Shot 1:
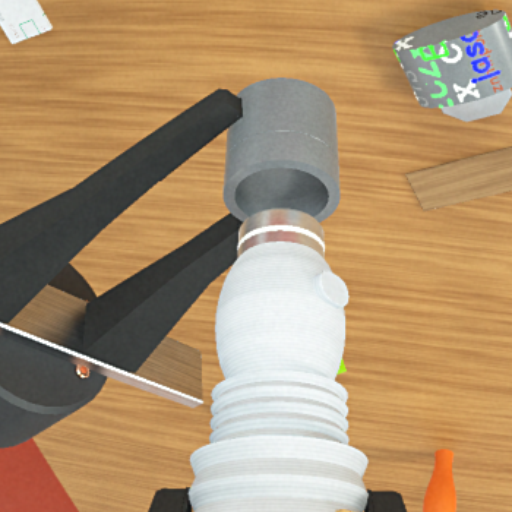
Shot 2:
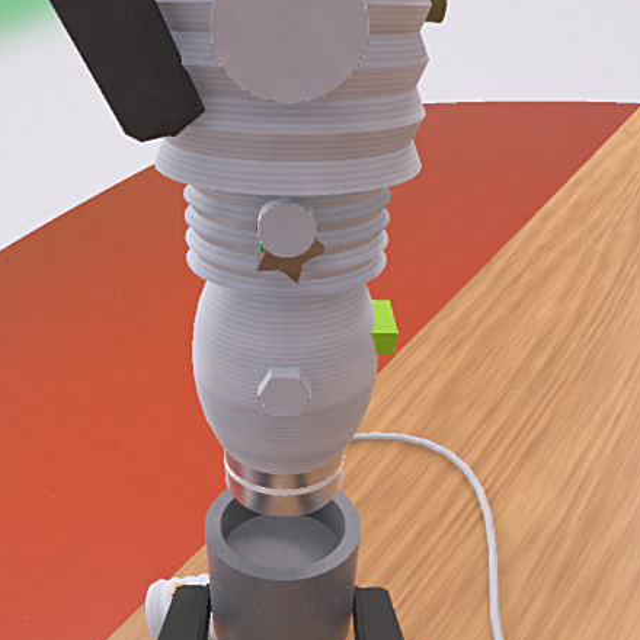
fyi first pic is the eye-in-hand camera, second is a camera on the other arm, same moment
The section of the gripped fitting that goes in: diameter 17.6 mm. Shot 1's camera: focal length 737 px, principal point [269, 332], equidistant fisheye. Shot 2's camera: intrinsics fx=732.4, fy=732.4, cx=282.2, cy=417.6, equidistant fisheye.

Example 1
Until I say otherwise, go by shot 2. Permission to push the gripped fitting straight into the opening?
Yes. It's lined up and straight, so slide it straight in.
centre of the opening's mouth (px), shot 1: [281, 197]
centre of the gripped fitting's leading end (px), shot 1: [281, 232]
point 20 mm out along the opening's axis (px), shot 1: [280, 278]
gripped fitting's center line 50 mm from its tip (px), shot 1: [278, 468]
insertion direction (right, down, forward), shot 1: [0.02, -0.89, 0.45]
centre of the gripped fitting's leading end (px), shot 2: [283, 479]
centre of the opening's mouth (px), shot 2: [282, 522]
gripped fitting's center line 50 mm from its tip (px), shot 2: [288, 148]
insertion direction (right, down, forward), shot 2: [-0.01, 0.82, 0.57]
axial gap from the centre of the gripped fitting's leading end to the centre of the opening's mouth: 9 mm
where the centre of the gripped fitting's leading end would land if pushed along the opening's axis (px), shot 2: [282, 522]
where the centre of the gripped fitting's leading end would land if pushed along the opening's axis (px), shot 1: [281, 197]
